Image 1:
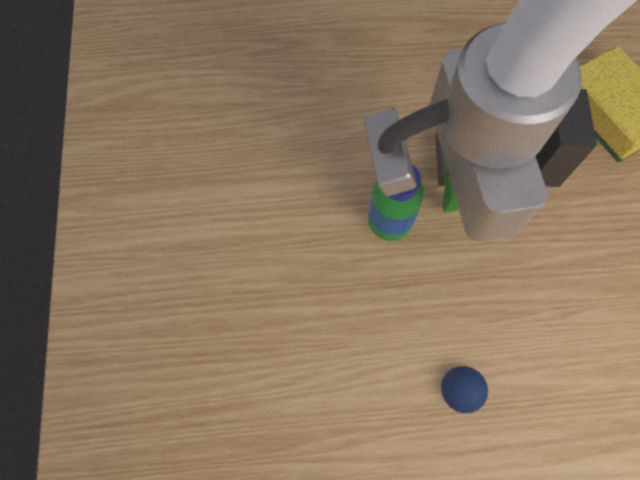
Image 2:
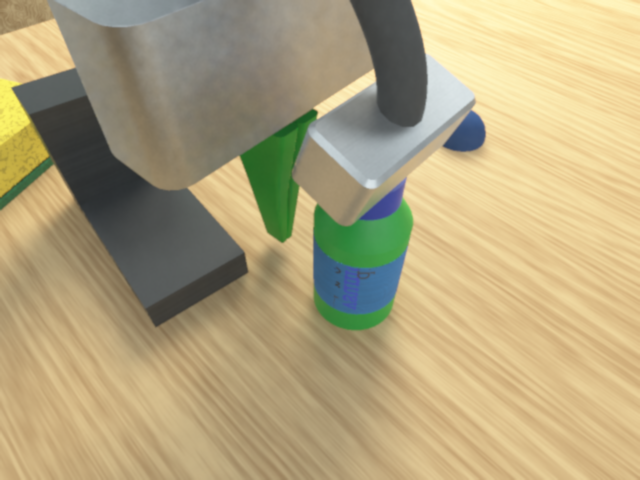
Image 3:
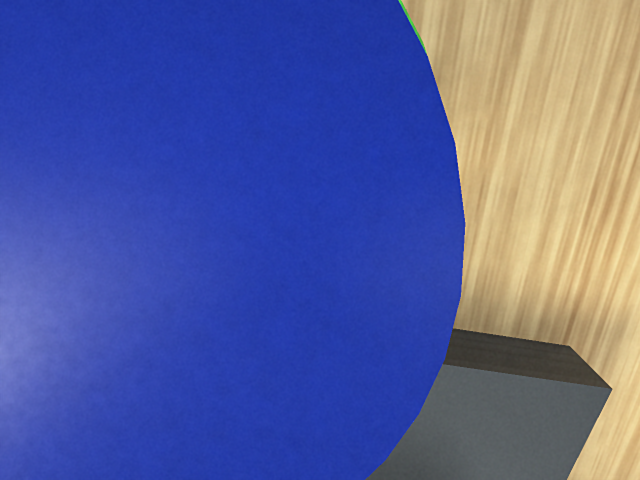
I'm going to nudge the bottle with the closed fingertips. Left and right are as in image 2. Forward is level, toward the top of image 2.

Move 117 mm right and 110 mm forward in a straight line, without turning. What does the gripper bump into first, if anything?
The dome
